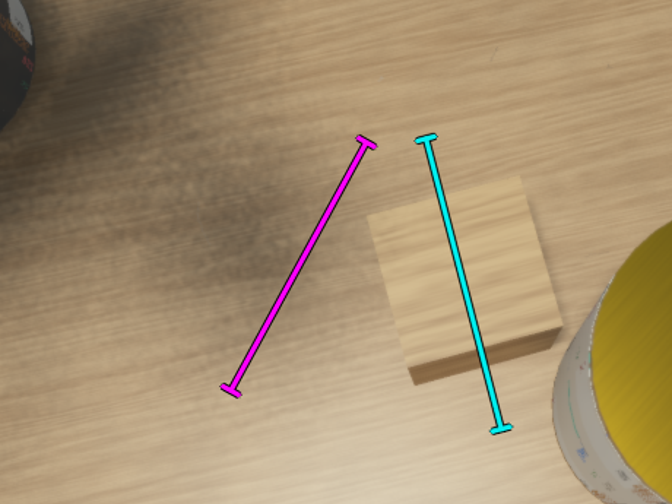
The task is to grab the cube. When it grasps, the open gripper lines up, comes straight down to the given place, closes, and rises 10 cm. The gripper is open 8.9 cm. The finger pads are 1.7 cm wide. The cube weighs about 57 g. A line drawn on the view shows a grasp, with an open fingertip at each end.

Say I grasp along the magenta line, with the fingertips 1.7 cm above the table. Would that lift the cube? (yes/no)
no
